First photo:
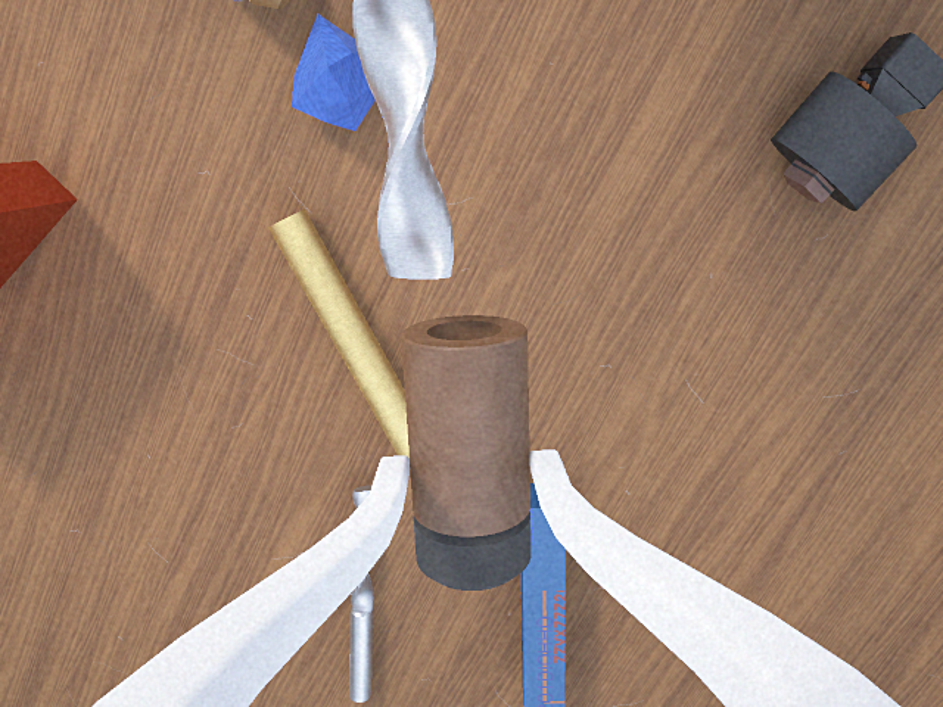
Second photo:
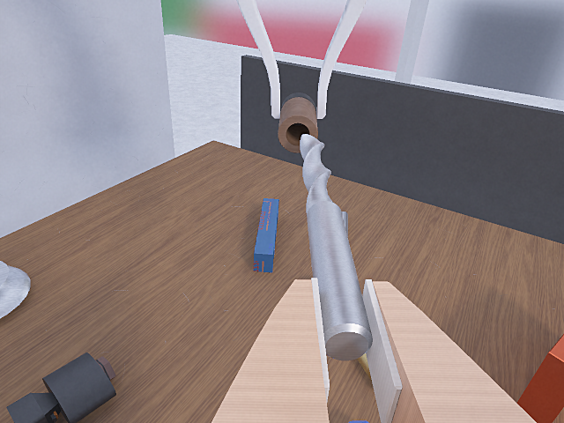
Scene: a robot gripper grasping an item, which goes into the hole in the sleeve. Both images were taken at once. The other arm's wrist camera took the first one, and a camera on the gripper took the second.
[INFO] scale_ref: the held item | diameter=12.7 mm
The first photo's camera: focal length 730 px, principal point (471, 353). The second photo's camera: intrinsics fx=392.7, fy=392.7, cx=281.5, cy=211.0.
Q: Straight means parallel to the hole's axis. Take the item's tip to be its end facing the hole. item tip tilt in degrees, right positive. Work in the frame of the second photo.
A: -2

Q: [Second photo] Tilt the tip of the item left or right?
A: Right

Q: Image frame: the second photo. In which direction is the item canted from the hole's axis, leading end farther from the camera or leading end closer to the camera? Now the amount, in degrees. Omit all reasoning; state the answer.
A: farther, 1°

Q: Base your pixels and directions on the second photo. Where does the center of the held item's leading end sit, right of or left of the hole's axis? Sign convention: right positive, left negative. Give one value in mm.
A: 7

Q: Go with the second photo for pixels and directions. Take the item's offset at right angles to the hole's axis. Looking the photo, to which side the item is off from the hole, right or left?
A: Right
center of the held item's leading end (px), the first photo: (419, 275)
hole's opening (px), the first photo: (464, 330)
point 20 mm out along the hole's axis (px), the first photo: (459, 213)
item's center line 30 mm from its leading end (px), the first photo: (400, 88)
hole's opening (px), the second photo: (297, 134)
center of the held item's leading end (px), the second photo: (311, 141)
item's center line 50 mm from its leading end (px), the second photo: (319, 185)
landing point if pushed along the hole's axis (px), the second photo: (311, 134)
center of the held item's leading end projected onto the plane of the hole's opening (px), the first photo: (422, 331)

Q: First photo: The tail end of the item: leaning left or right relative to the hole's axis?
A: left

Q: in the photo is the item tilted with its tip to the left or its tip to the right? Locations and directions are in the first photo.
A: right

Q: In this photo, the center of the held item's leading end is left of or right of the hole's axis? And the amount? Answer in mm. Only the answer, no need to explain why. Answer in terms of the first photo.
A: left, 7 mm

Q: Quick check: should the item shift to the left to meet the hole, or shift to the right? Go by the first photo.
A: It should shift to the right.
